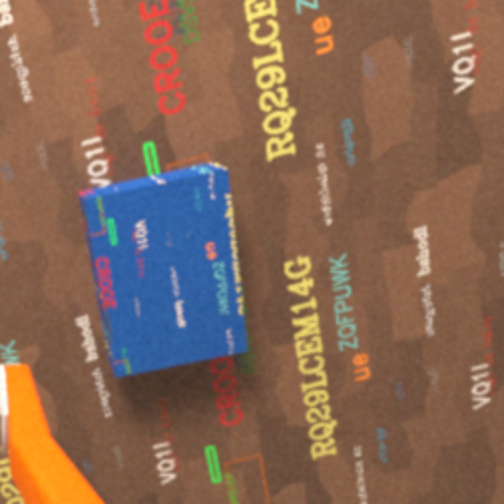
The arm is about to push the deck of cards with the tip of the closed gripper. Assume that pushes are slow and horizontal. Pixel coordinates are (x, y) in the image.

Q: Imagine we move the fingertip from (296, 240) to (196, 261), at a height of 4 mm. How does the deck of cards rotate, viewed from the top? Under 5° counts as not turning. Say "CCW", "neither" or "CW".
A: neither
